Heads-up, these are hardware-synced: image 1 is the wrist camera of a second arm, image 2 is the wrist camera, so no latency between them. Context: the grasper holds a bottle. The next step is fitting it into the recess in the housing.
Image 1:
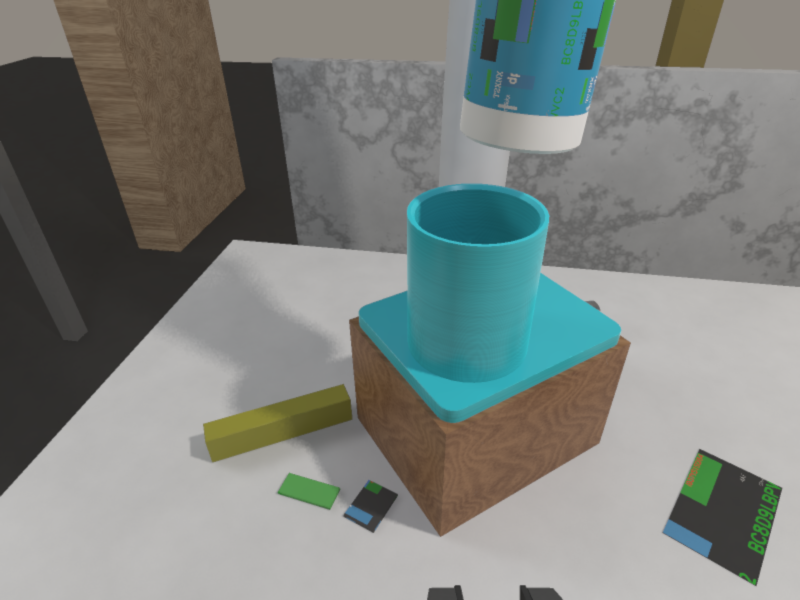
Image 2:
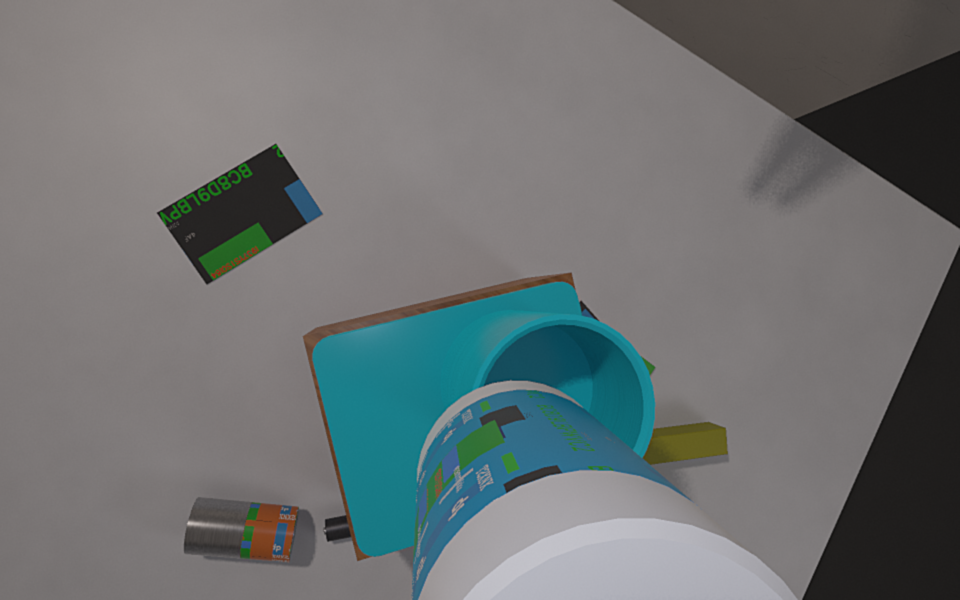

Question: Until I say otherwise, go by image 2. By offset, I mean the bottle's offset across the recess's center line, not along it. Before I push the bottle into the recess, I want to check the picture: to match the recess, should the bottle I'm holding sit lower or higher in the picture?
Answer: higher
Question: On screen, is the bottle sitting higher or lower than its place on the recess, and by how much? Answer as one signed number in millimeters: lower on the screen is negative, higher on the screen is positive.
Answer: -14.5 mm
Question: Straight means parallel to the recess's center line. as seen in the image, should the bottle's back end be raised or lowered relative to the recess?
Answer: it should be raised.
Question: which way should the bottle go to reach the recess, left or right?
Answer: right
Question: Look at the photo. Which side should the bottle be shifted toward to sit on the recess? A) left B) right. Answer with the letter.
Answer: B
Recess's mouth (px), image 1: x=477, y=211
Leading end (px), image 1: x=518, y=137
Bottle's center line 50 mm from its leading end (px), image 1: x=538, y=31
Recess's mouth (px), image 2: x=565, y=411
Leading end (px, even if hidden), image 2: x=514, y=475
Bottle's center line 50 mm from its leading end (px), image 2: x=541, y=538
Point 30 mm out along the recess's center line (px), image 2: x=593, y=426
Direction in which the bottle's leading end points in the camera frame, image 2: [-0.09, -0.03, 0.99]
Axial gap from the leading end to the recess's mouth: 3.19 cm
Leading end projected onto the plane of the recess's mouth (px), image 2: x=494, y=452
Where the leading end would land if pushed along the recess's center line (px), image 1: x=511, y=193
